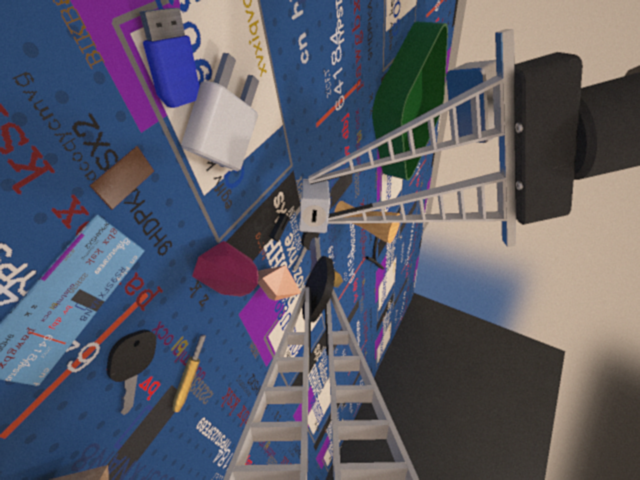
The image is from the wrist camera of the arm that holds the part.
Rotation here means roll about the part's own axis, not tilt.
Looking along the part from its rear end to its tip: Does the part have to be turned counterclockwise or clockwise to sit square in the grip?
counterclockwise
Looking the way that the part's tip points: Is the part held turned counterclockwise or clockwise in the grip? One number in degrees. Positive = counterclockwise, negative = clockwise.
-25.1
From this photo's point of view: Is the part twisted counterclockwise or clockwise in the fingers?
clockwise
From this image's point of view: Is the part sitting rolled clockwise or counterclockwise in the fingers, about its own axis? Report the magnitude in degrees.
25.1° clockwise
